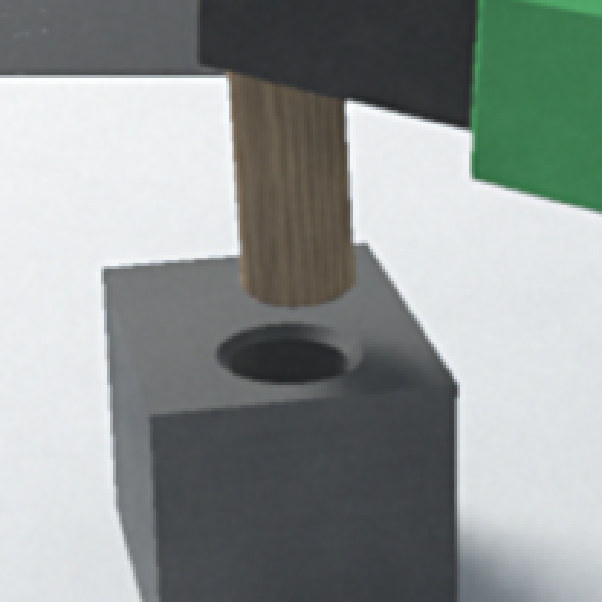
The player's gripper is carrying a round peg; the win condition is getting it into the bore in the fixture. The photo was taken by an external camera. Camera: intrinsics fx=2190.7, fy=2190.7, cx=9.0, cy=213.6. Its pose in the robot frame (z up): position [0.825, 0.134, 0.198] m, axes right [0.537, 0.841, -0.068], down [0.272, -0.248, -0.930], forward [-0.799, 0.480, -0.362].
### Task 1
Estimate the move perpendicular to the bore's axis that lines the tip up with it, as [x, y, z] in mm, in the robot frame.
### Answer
[2.2, -4.2, 0.0]

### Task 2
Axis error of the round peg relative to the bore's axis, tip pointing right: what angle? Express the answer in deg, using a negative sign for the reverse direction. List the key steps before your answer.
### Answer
Tip at [298, 286]
30 mm back along its center line: [287, 109]
If it were straight, that would be at [295, 108]
The difference has a component of 7.1 px left
At about 6.52 px/mm, that's 7.1 / 6.52 = 1.1 mm
Its top leans asin(1.1 / 30) = 2° that way, so its tip points right
=> 2

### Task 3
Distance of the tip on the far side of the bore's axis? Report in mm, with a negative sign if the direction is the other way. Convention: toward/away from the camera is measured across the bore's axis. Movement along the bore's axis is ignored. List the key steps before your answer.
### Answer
Tip at [298, 286], bore at [288, 353]
Gap along the axis ≈ 9.7 mm
Pushed straight in, it lands at [300, 341]
Its miss has a component of 11.5 px farther from the camera
Scale that way ≈ 2.64 px/mm
Offset = 11.5 / 2.64 = 4.4 mm
=> 4.4

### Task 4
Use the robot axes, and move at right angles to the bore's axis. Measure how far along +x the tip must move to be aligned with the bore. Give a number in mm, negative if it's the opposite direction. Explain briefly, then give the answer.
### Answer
Move right ≈ -1.9 mm, along [0.63, 0.78, 0.00]
Move farther from the camera ≈ -4.4 mm, along [-0.78, 0.63, 0.00]
x: -1.9 × 0.63 + -4.4 × -0.78 = 2.2 mm
=> 2.2

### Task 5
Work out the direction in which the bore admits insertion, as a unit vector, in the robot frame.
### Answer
[0.00, 0.00, -1.00]
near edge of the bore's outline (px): [289, 379]
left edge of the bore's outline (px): [227, 353]
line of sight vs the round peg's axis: 66°
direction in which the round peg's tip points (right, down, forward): [0.10, 0.93, 0.36]
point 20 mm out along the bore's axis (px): [285, 237]
